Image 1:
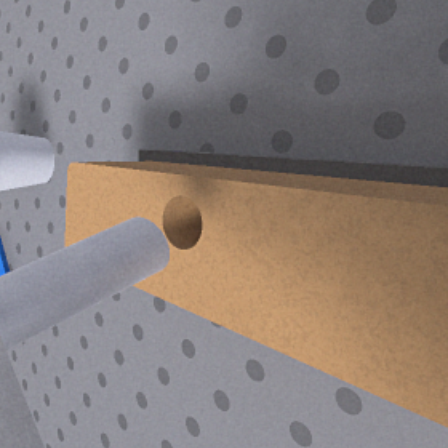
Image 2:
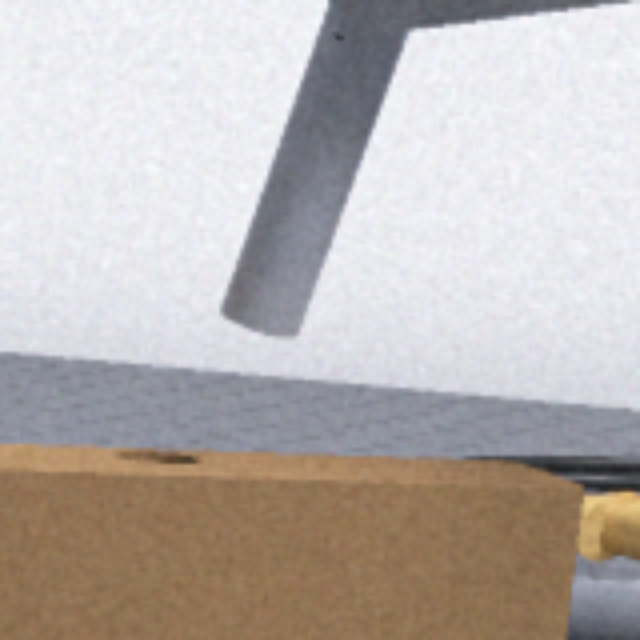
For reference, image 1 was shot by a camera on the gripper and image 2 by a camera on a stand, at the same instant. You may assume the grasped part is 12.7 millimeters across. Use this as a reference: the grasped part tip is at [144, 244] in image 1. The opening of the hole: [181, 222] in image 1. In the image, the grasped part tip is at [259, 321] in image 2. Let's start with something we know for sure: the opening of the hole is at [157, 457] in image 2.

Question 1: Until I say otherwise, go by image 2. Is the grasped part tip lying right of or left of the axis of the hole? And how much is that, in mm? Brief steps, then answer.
Leading end at [259, 321], hole at [157, 457]
Gap along the axis ≈ 21.5 mm
Pushed straight in, it lands at [245, 461]
Its miss has a component of 87.6 px right
Scale that way ≈ 6.53 px/mm
Offset = 87.6 / 6.53 = 13.4 mm
=> Right, 13.4 mm
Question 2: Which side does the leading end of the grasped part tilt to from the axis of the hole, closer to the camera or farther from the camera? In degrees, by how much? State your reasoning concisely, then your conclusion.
If it were straight, the grasped part would be seen about 86° from end-on
It's seen about 75° from end-on
Its tail end leans 86 - 75 = 11° closer to the camera, so its leading end points farther from the camera
=> Farther, 11°
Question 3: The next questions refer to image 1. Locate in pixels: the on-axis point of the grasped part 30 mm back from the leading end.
[37, 296]
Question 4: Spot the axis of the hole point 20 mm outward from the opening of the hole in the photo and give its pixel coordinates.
[113, 226]
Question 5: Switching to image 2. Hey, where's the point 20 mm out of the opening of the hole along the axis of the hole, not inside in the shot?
[169, 327]
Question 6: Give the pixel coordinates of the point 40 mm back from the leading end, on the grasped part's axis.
[350, 69]
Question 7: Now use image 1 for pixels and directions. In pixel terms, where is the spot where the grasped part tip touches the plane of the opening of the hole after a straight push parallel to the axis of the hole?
[224, 239]
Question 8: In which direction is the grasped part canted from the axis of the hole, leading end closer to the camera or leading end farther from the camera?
Farther
